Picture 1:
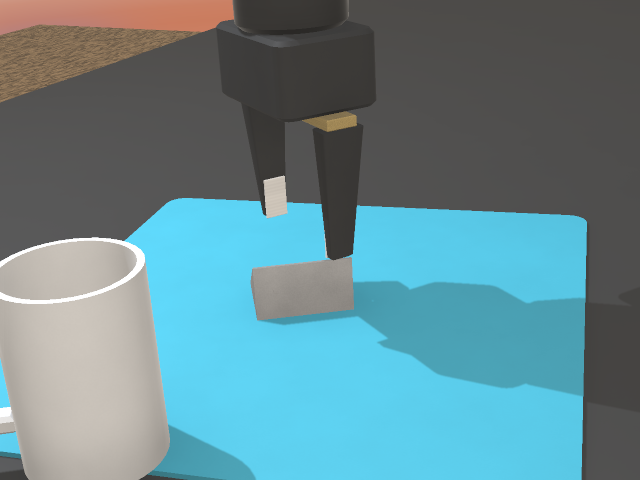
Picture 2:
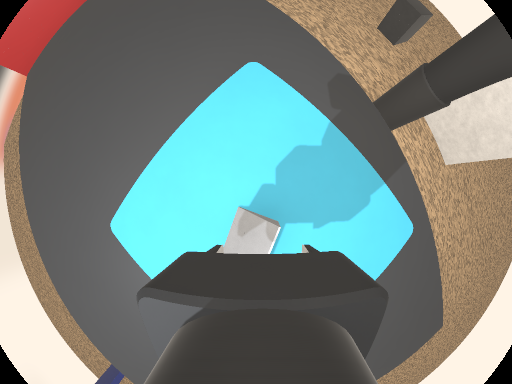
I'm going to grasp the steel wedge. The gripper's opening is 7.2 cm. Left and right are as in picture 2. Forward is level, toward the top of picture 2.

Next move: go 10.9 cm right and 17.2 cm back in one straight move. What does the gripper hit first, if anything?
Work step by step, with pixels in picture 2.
Path of the gripper's tip: (262, 252) to (339, 357)
Height above the table: 4.8 cm to 4.8 cm
After 15.1 cm, a finger hits the mug at (301, 378).
Answer: The mug
